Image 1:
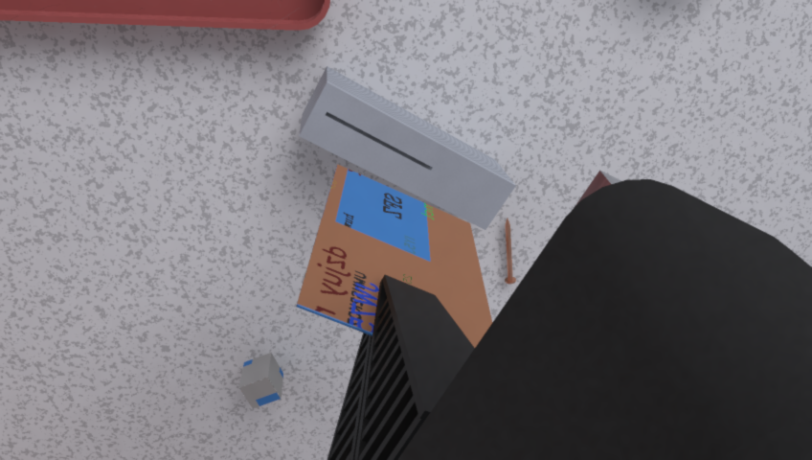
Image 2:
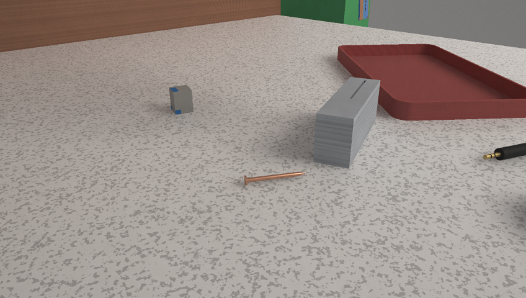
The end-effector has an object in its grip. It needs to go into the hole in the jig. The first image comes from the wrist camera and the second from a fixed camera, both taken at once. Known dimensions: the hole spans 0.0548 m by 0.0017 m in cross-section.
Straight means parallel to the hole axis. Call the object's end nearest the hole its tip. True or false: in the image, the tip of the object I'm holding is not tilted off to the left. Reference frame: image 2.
True
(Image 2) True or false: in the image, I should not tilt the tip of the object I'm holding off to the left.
False
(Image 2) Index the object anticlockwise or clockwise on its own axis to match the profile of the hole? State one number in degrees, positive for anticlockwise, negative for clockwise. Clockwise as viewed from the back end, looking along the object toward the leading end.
-4.6
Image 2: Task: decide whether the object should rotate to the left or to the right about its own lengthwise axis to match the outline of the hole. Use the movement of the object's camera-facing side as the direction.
left
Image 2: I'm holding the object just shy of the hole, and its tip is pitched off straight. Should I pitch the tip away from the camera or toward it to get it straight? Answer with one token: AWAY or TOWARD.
AWAY
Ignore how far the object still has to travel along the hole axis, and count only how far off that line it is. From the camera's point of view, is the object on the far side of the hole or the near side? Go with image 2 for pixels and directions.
The near side
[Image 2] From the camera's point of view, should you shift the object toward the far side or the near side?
The far side
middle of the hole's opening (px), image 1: [380, 142]
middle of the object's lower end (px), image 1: [405, 195]
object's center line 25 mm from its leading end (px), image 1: [405, 226]
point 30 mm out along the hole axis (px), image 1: [387, 164]
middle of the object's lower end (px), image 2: [363, 19]
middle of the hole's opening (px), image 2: [358, 88]
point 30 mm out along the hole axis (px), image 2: [362, 52]
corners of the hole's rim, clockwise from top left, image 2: [364, 80], [366, 80], [351, 98], [349, 98]
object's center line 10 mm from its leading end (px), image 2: [364, 5]
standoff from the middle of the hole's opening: 56.1 mm
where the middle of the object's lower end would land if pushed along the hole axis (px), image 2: [356, 90]
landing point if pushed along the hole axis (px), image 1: [389, 147]
